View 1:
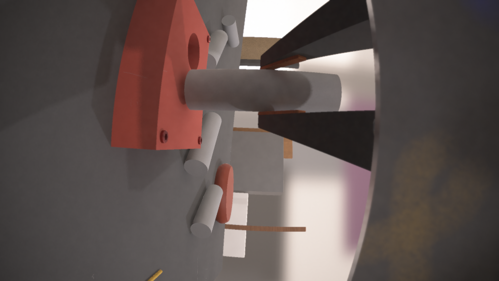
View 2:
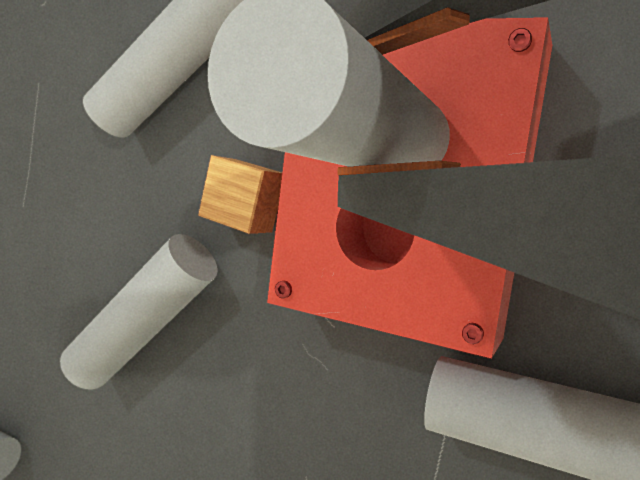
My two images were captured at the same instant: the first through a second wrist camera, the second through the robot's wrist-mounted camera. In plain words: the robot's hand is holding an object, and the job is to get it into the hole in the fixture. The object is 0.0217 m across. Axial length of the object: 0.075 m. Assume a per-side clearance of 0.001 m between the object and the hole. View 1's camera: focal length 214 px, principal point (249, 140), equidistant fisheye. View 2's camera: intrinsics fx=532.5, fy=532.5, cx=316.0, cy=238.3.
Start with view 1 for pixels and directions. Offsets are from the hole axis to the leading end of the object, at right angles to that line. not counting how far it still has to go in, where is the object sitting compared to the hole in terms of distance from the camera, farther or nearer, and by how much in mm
nearer, 15.8 mm

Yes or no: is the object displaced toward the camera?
Yes

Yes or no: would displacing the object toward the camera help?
No

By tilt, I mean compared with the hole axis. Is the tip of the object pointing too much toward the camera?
No

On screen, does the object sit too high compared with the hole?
No
